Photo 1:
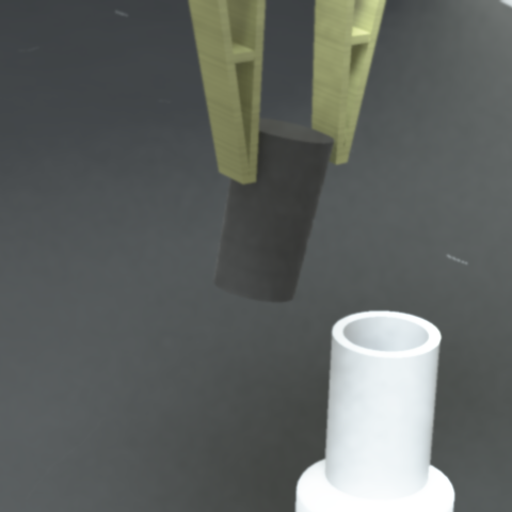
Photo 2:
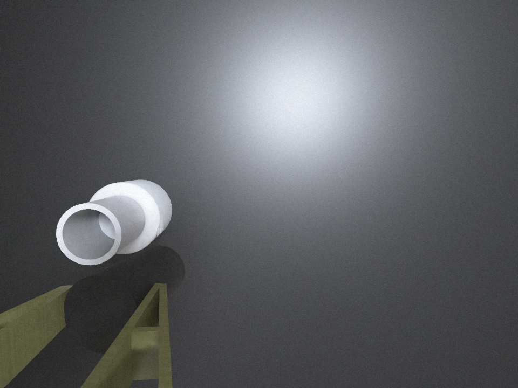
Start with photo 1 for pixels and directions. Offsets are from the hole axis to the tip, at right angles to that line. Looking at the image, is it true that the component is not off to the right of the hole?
Yes
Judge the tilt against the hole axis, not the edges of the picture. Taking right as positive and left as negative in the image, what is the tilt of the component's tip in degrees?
-9°
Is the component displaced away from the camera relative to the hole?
No
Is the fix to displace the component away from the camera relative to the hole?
Yes
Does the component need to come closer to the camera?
No.
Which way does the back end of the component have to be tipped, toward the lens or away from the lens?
Toward the lens
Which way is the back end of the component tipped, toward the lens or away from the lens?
Away from the lens
